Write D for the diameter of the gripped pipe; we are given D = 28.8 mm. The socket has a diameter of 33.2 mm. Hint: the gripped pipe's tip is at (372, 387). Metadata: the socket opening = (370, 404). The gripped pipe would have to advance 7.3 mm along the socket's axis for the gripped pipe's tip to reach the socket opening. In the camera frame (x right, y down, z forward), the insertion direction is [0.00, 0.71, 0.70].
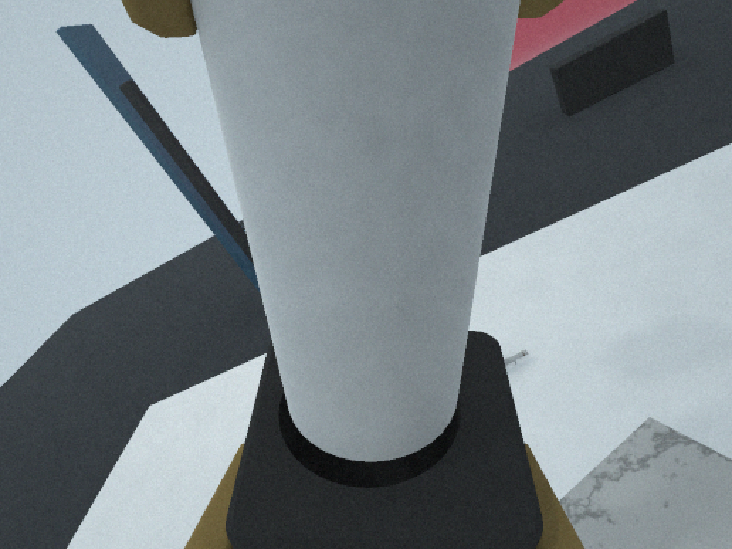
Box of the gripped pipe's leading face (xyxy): [287, 330, 457, 460]
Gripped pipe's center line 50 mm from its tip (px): (359, 52)
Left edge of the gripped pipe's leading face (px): (287, 390)
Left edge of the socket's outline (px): (279, 407)
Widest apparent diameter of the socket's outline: 182 px
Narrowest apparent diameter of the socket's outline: 145 px
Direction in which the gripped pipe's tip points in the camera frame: [0.01, 0.72, 0.70]
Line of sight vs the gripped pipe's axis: 40°
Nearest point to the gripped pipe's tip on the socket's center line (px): (369, 378)
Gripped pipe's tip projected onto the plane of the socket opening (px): (373, 413)
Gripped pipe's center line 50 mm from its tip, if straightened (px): (363, 52)
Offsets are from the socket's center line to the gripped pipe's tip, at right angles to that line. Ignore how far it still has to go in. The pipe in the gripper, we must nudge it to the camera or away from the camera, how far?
Away from the camera, 2 mm.
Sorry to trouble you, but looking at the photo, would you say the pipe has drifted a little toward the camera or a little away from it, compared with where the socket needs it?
toward
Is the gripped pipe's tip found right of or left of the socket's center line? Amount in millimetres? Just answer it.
Right, 1 mm
